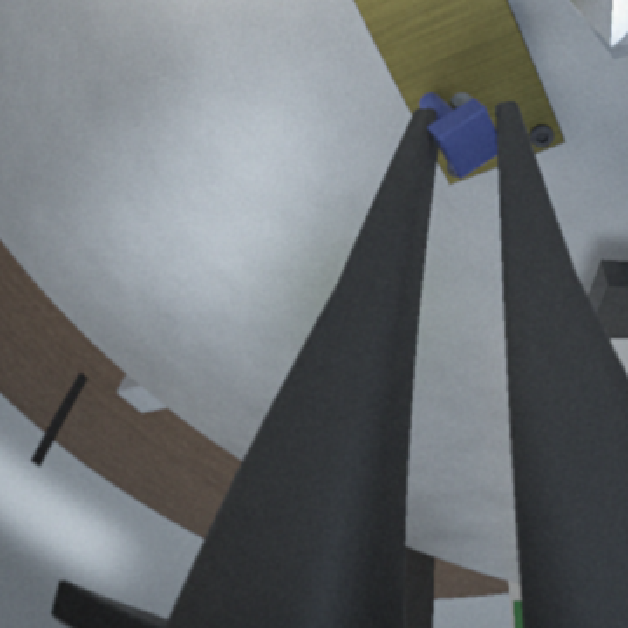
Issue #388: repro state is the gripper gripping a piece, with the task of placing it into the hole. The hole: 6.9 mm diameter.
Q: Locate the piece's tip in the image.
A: (429, 102)
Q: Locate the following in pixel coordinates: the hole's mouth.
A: (462, 104)
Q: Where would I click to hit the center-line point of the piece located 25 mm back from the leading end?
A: (466, 138)
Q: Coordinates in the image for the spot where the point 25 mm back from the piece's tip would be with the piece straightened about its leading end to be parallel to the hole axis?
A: (417, 147)
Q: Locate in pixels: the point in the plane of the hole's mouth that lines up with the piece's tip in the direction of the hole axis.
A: (430, 99)
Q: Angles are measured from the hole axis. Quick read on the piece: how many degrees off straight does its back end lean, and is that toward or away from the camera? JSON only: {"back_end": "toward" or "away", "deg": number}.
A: {"back_end": "toward", "deg": 9}
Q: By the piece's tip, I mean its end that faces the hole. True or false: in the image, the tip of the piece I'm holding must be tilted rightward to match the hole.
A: True
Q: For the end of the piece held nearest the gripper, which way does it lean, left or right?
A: right
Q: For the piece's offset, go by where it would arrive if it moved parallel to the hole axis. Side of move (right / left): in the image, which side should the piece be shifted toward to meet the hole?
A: Right
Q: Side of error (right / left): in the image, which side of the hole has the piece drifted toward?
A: Left
